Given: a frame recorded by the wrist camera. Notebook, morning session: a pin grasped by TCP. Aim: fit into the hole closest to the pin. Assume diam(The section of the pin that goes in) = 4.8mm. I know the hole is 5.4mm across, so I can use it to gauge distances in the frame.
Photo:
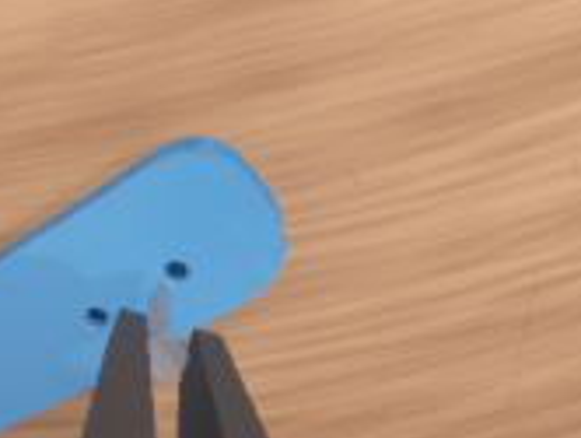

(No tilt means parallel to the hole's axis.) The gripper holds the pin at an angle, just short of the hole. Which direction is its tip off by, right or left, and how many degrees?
Left, 7 degrees
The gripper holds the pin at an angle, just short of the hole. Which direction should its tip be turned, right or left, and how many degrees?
Right, 7 degrees
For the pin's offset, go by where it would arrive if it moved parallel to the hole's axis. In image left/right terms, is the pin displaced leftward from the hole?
Yes
